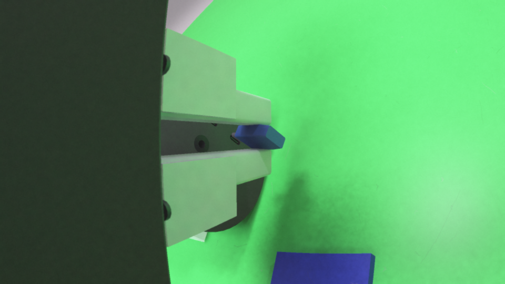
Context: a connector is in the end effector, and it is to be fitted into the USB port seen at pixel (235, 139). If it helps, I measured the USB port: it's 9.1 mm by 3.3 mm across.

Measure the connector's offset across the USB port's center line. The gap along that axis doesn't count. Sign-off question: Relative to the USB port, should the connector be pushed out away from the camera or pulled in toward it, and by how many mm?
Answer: Out away from the camera, 11.2 mm
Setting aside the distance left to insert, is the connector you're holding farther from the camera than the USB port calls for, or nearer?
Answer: Nearer
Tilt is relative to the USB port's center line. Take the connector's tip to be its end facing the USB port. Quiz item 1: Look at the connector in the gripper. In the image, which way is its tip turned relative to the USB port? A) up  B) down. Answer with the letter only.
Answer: A
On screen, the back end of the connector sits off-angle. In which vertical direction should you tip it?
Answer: Up
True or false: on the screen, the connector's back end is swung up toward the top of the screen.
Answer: False
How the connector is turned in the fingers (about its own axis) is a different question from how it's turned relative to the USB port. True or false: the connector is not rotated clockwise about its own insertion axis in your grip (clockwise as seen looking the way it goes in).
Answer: False
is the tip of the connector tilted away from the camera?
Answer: yes
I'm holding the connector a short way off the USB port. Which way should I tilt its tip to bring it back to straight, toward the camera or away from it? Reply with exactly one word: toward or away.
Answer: toward
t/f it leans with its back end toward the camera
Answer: true
